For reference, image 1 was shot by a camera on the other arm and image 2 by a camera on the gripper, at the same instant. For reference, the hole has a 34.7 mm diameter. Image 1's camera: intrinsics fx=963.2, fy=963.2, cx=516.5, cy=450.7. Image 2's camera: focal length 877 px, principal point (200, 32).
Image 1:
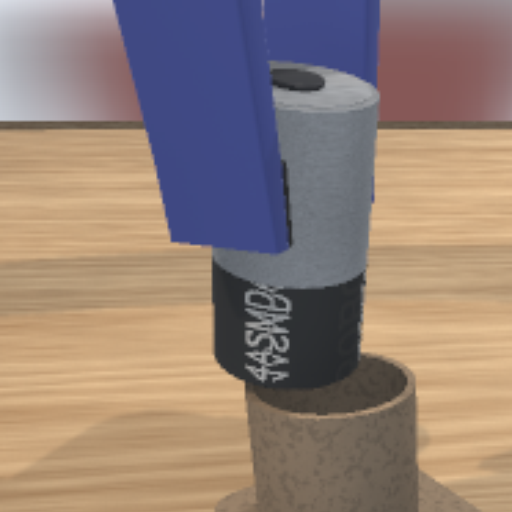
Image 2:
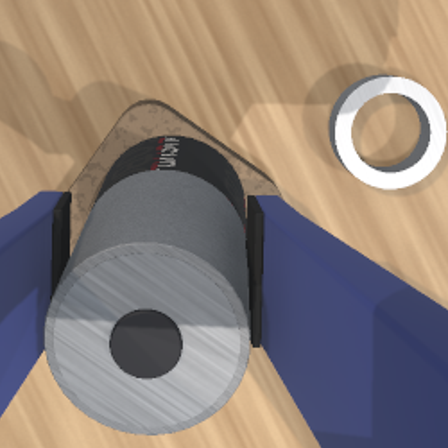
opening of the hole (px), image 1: (331, 382)
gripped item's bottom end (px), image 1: (288, 353)
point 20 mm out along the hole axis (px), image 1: (326, 298)
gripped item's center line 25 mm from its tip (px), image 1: (290, 253)
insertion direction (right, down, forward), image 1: [-0.03, 0.88, 0.47]
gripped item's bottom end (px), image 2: (172, 204)
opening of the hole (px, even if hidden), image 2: (160, 251)
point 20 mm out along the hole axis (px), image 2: (160, 276)
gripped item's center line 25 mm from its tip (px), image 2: (164, 249)
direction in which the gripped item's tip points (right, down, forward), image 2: [0.04, -0.16, 0.99]
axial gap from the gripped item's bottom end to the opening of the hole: 4.4 mm
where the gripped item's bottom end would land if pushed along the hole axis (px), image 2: (172, 200)
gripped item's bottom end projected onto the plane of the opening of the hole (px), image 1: (289, 371)

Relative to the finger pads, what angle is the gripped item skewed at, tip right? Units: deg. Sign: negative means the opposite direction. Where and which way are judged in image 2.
+4

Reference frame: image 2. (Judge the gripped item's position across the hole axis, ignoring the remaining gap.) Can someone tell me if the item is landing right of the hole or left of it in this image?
It's landing right of it.

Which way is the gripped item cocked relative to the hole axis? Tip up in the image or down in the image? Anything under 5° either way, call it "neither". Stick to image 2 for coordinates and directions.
up

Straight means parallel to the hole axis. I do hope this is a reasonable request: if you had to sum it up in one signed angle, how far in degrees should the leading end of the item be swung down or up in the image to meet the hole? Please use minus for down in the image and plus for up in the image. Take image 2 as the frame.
-9°

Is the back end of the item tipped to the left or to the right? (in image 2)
left

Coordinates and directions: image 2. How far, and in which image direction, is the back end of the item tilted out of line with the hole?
4° to the left

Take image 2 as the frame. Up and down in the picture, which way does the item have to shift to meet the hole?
Down

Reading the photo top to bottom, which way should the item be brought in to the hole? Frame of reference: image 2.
Toward the bottom

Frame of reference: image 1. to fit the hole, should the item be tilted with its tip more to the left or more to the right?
right

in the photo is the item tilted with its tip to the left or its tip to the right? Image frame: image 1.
left

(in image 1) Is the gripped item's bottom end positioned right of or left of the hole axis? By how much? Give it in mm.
9.3 mm left
